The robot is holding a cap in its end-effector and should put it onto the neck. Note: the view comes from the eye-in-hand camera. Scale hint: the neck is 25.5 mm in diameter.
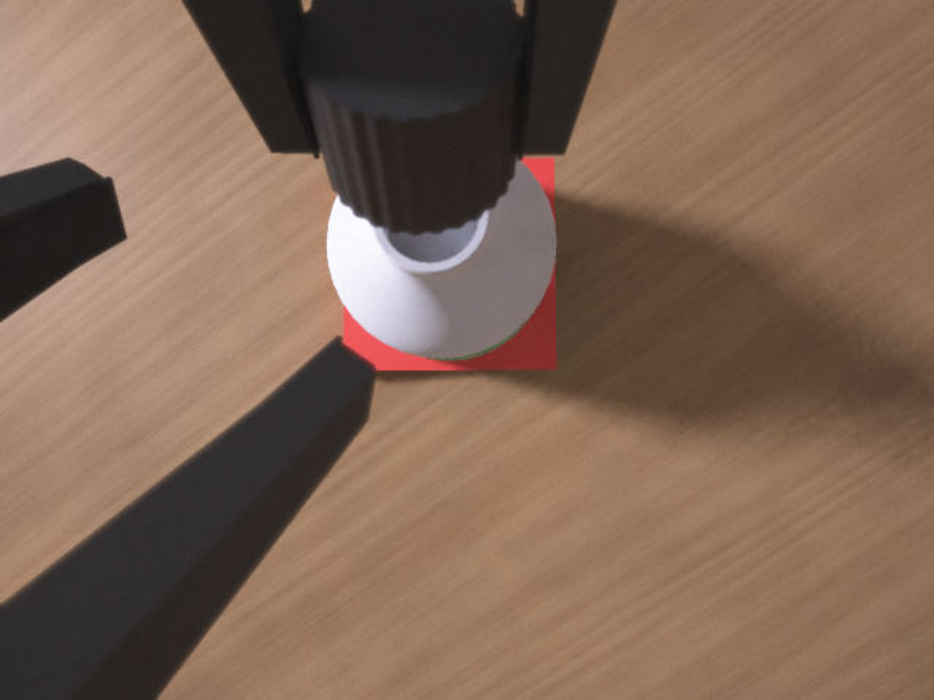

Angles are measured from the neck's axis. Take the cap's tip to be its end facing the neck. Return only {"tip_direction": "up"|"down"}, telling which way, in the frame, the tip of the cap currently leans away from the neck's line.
{"tip_direction": "down"}

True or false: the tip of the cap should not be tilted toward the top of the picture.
False

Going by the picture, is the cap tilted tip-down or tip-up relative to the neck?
tip-down

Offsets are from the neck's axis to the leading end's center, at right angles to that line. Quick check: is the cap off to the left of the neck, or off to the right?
It's off to the right.

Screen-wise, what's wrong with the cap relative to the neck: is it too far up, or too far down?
It's too far up on the screen.

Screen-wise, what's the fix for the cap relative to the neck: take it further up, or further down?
Take it further down on the screen.

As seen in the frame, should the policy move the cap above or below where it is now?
Below
